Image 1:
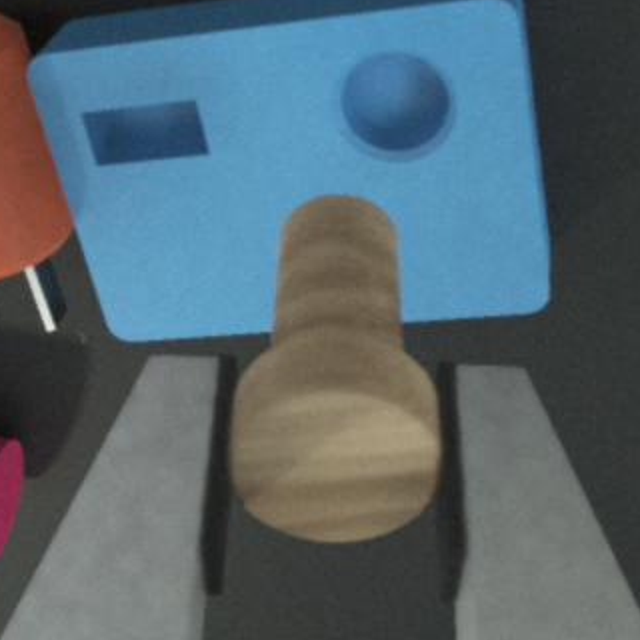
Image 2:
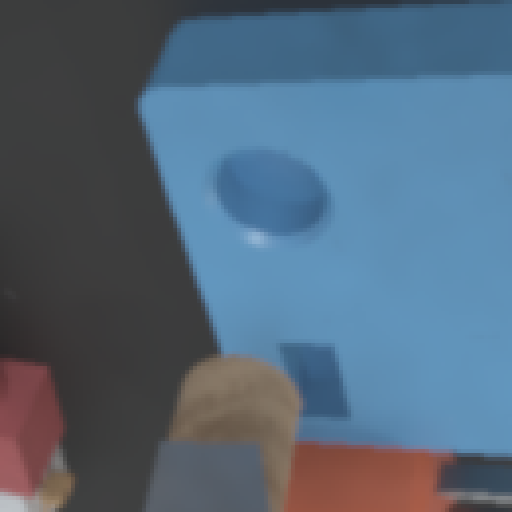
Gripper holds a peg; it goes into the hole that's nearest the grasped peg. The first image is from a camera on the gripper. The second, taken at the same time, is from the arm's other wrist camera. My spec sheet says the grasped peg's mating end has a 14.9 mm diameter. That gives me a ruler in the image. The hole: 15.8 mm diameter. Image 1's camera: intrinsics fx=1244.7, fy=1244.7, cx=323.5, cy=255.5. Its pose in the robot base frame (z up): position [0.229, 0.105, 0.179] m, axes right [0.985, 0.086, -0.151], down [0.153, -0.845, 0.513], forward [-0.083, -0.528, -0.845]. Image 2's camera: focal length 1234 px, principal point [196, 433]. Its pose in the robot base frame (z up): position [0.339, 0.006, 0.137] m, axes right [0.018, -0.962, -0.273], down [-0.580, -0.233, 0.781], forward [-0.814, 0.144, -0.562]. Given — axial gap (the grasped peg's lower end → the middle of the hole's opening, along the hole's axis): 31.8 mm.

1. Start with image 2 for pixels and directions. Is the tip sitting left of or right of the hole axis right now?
Right
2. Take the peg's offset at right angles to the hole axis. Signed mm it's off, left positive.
-5 mm
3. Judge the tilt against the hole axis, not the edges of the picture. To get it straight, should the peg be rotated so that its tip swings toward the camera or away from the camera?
Toward the camera
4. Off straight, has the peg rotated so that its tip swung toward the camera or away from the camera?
Away from the camera
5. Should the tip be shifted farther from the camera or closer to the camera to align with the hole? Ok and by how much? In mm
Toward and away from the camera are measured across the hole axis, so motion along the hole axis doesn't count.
2 mm closer
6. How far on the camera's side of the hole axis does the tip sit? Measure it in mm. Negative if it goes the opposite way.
-2
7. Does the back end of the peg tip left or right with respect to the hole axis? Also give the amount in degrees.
4.0° right
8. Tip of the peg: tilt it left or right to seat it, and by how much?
Right by 4.0°
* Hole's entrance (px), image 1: [393, 106]
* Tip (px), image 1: [338, 242]
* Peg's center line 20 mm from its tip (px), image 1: [336, 349]
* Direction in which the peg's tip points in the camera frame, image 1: [0.02, -0.61, 0.79]
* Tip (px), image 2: [241, 400]
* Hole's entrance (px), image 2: [267, 200]
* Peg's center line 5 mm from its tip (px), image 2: [234, 428]
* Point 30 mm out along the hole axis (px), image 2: [208, 364]
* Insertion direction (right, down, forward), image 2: [0.27, -0.78, 0.56]
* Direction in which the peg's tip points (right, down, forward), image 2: [0.18, -0.71, 0.68]
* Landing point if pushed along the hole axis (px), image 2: [299, 223]
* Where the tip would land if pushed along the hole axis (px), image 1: [369, 133]
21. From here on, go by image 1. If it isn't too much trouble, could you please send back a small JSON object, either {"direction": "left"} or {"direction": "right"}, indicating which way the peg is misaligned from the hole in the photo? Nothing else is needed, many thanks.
{"direction": "left"}
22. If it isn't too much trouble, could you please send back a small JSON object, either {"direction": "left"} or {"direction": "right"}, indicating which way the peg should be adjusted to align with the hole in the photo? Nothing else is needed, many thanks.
{"direction": "right"}
